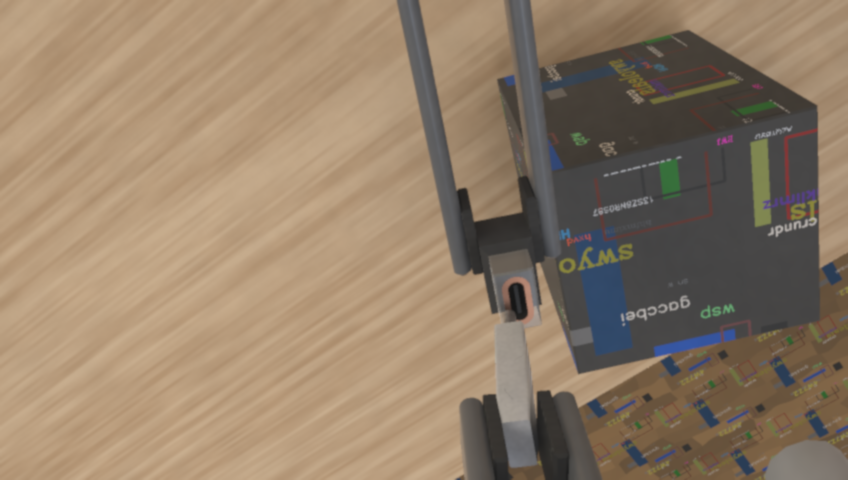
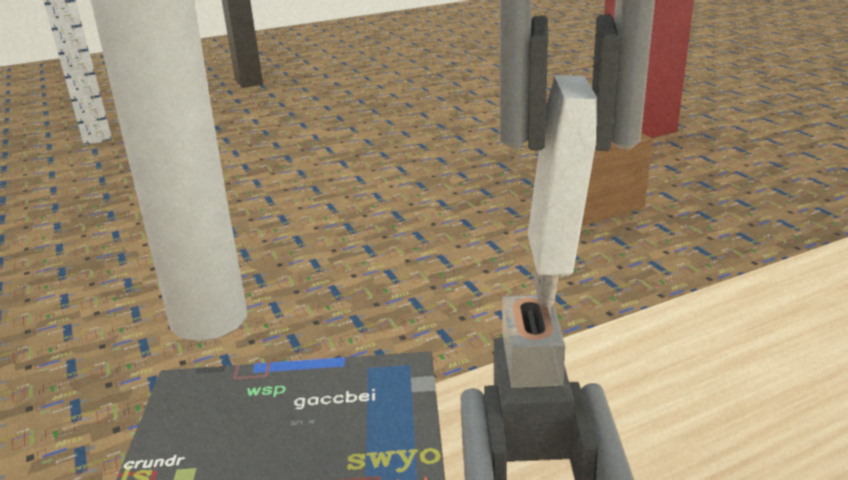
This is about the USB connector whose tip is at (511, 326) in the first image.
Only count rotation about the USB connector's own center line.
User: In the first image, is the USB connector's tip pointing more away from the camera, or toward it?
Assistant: away

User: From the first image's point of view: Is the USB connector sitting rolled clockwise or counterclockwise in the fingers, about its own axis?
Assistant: counterclockwise
